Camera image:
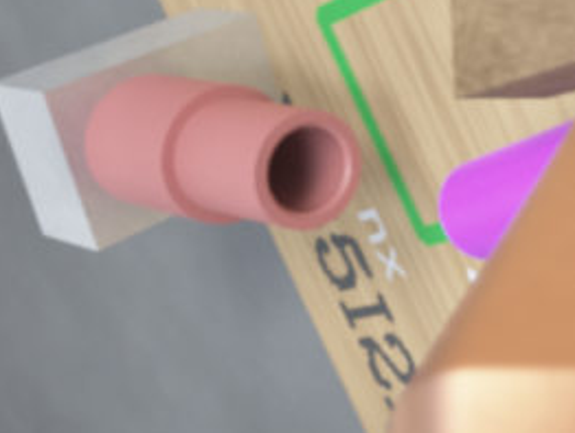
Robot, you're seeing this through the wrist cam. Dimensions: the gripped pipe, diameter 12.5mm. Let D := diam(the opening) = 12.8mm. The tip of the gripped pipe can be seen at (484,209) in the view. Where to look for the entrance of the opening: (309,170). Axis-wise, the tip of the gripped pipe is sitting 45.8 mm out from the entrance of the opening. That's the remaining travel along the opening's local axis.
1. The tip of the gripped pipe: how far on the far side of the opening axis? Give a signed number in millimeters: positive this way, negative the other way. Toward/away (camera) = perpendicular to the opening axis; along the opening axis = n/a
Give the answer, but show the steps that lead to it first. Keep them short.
Tip at (484,209), opening at (309,170)
Gap along the axis ≈ 45.8 mm
Pushed straight in, it lands at (276,168)
Its miss has a component of 32.7 px to the near side
Scale that way ≈ 6.09 px/mm
Offset = 32.7 / 6.09 = 5.4 mm
Final answer: -5.4
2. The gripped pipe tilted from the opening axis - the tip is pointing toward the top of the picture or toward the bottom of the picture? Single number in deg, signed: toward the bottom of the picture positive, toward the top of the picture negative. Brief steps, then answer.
Tip at (484,209)
10 mm back along its center line: (529,193)
If it were straight, that would be at (538,220)
The difference has a component of 24.5 px toward the top of the picture
At about 8.54 px/mm, that's 24.5 / 8.54 = 2.9 mm
Its rear end leans asin(2.9 / 10) = 17° that way, so its tip points toward the bottom of the picture
Final answer: 17
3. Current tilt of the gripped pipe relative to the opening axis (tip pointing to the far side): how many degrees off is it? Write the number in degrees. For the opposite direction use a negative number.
11
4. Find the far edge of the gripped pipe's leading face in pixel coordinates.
(527,215)
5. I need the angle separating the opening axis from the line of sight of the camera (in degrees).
34 degrees
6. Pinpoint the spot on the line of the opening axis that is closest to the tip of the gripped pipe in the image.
(517,210)
